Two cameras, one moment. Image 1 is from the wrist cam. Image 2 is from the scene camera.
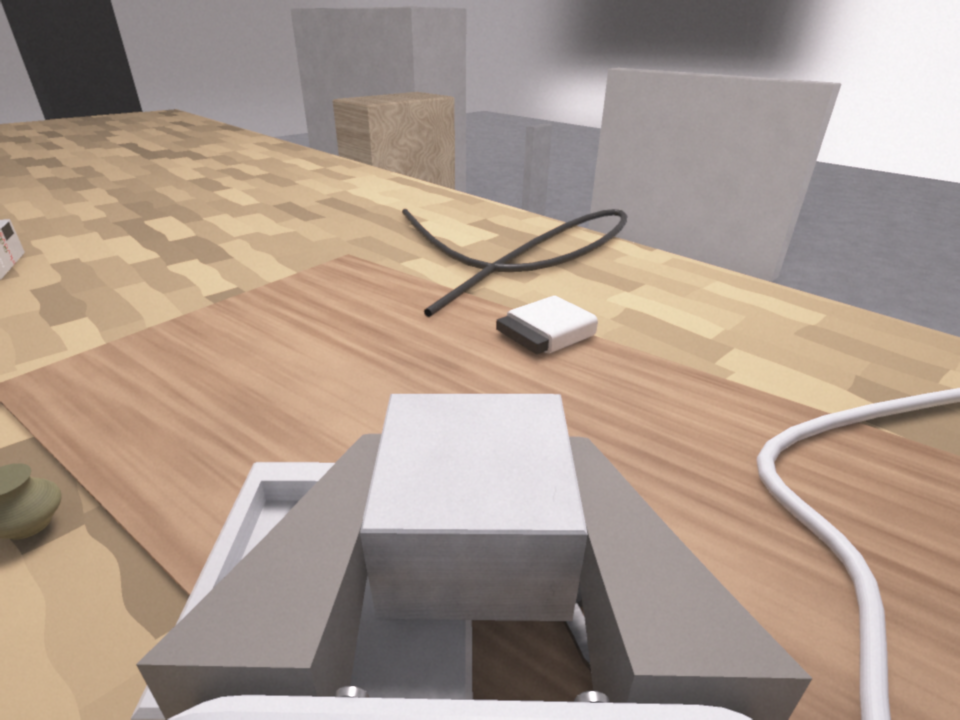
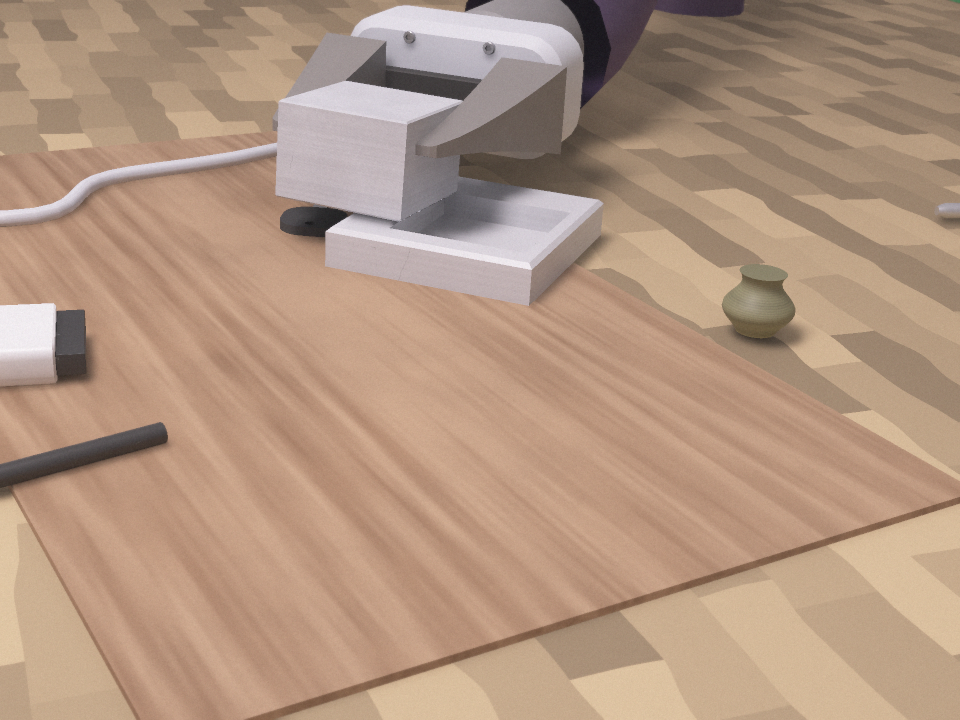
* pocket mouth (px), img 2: [482, 220]
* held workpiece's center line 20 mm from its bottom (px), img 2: [371, 140]
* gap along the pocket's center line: 1.6 mm
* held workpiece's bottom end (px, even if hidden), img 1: [475, 540]
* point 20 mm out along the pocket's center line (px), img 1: [309, 491]

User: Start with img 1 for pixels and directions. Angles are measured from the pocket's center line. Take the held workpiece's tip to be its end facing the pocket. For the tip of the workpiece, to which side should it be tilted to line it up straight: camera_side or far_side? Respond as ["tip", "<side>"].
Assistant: ["tip", "camera_side"]

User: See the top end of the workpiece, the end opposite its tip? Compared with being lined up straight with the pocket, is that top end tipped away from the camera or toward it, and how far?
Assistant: Toward the camera, 2 degrees.
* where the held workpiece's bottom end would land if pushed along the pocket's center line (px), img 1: [474, 544]
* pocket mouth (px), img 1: [319, 541]
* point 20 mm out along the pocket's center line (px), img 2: [485, 165]

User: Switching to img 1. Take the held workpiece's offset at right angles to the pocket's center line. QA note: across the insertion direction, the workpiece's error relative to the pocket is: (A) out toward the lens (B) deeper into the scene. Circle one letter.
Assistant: A
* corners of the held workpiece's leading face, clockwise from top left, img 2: [277, 196], [340, 170], [454, 193], [399, 221]

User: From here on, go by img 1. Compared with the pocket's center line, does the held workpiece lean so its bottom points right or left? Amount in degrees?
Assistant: 1° right
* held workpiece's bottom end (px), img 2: [368, 194]
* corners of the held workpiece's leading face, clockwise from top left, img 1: [402, 478], [549, 479], [569, 620], [379, 617]
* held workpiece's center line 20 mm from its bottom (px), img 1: [474, 492]

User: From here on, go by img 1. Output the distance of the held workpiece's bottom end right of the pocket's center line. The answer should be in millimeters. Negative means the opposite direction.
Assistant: 44.0

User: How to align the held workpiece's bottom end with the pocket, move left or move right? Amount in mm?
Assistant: 44.0 mm left
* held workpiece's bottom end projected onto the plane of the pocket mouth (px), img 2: [368, 199]

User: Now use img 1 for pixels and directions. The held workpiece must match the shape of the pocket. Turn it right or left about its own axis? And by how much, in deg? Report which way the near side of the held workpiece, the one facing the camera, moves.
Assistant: 1° right
